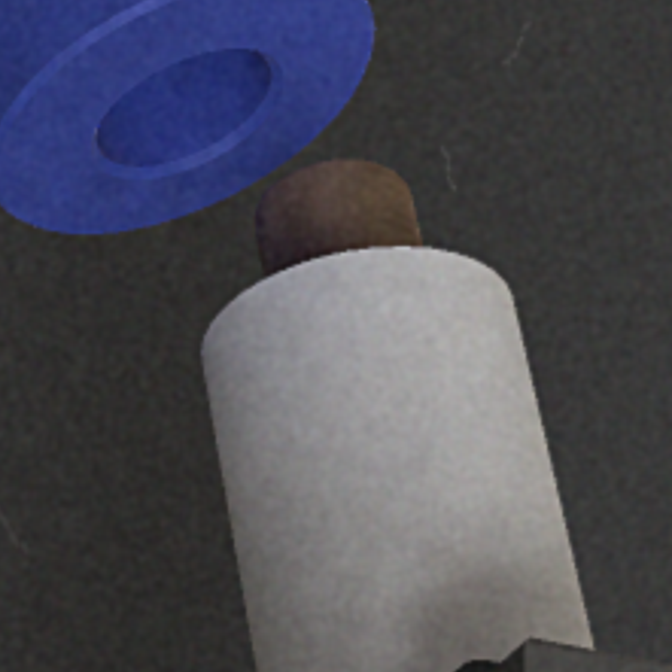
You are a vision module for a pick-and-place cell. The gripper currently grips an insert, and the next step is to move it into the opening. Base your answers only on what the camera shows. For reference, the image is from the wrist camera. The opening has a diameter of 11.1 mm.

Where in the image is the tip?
[332, 206]
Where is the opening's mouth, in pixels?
[188, 116]
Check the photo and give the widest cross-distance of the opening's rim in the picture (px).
190 px
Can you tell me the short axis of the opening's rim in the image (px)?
93 px
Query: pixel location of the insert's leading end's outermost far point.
[346, 246]
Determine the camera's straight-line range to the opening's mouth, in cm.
10.9 cm
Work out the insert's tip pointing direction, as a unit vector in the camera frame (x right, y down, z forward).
[-0.20, -0.94, 0.27]
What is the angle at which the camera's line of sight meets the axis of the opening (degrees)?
63 deg
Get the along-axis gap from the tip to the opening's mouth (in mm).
4 mm
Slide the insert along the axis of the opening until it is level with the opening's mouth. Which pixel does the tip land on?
[308, 158]
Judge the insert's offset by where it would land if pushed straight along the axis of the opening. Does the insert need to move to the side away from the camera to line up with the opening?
No
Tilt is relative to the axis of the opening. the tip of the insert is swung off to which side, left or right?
right
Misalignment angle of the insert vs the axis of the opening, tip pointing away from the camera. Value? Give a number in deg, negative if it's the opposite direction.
11
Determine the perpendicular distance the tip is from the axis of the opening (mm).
13 mm
